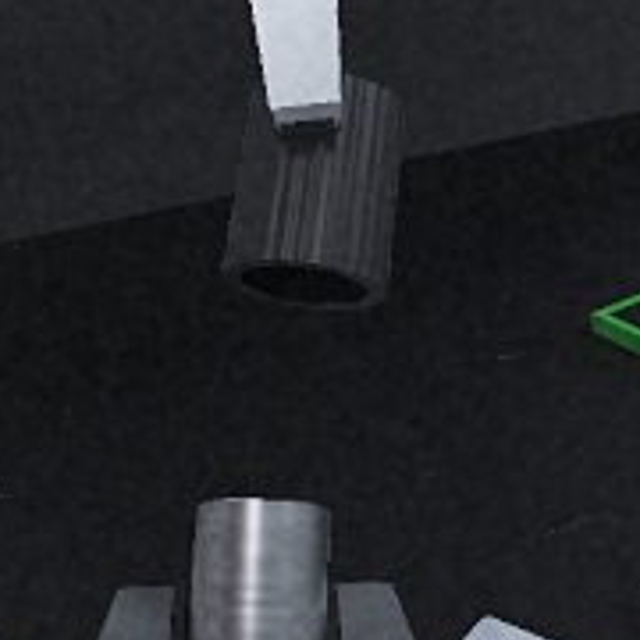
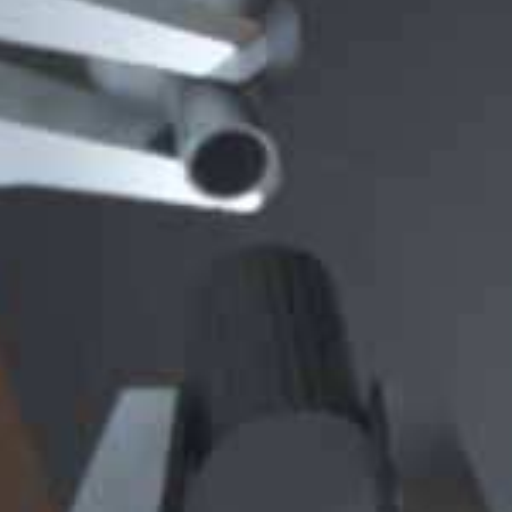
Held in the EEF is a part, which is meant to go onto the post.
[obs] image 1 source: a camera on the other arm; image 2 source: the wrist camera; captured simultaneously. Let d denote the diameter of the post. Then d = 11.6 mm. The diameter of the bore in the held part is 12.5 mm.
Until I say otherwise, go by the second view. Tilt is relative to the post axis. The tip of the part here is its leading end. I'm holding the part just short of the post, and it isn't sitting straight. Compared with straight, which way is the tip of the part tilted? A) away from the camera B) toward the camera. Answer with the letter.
B

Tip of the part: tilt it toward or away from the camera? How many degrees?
Away, 6°

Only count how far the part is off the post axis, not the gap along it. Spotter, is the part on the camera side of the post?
No

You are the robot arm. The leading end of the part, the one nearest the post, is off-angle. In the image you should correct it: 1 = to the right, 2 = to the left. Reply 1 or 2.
2

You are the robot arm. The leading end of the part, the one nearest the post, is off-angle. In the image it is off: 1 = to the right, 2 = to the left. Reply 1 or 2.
1

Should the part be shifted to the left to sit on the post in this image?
No

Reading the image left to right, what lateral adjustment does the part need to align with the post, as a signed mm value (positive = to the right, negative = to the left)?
+0.8 mm

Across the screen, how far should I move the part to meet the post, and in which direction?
0.8 mm to the right
